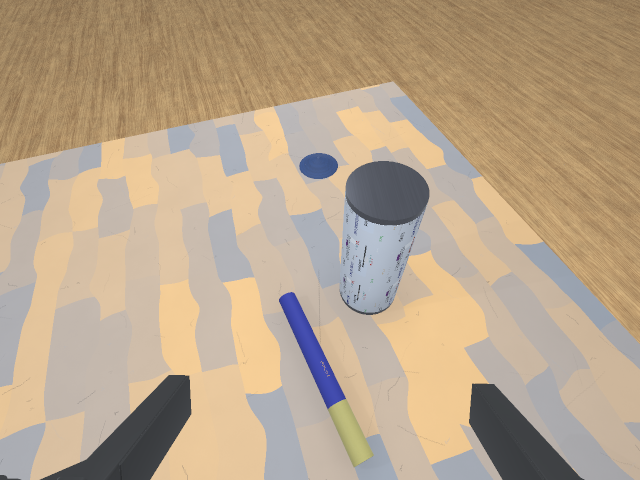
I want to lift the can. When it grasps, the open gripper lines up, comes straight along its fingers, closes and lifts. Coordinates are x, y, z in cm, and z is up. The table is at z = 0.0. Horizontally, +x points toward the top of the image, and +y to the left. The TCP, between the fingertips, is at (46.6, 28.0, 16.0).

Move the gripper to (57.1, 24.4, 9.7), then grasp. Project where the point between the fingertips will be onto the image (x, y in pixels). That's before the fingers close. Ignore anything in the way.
(378, 253)

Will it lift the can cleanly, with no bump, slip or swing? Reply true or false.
false

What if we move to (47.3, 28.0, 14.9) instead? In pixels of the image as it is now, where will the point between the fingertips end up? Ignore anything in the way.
(328, 387)

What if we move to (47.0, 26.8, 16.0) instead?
(364, 387)

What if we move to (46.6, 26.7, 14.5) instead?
(363, 407)

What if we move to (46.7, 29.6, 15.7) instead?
(284, 399)

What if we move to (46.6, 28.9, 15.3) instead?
(304, 403)

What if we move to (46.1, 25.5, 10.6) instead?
(382, 437)

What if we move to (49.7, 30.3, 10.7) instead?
(285, 358)

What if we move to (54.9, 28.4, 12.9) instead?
(320, 253)
